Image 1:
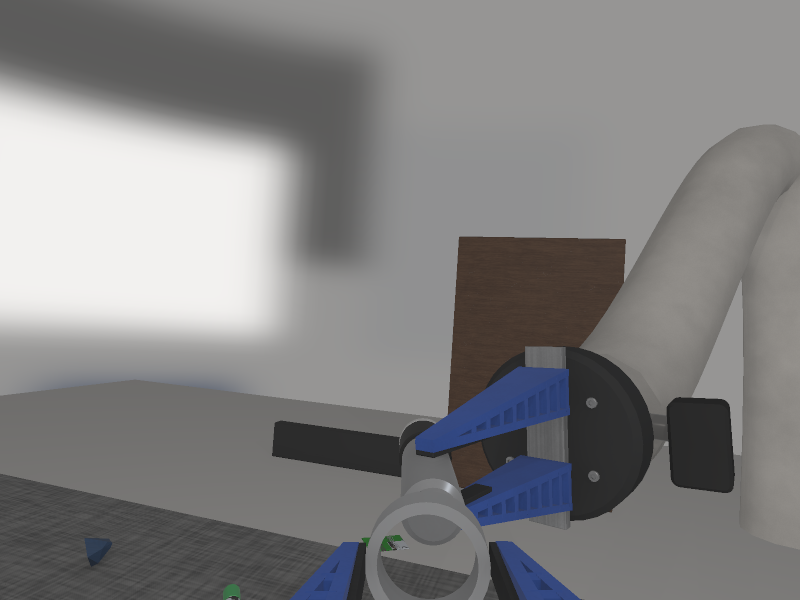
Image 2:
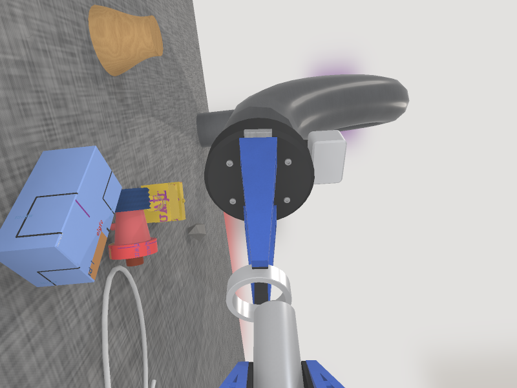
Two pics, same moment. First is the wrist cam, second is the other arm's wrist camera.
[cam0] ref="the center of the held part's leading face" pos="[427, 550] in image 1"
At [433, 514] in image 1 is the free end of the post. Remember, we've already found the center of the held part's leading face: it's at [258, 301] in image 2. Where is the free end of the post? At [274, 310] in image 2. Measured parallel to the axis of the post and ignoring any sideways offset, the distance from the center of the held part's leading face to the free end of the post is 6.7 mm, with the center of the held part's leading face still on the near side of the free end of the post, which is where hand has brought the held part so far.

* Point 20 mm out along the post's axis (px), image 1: [437, 544]
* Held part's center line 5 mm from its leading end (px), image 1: [427, 558]
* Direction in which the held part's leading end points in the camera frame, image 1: [0.07, 0.05, 1.00]
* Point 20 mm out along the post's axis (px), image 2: [272, 277]
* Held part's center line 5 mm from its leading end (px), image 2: [258, 293]
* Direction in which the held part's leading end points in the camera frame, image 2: [0.01, 0.51, -0.86]
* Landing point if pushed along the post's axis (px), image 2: [259, 313]
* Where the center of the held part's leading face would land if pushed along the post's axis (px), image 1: [426, 539]

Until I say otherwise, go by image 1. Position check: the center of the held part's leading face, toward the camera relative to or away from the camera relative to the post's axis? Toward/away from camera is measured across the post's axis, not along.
Away

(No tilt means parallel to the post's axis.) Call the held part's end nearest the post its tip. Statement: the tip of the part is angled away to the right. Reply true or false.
true

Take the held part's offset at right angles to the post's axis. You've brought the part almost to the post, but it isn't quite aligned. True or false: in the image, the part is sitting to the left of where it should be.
True

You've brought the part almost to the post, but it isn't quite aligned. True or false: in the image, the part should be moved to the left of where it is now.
False
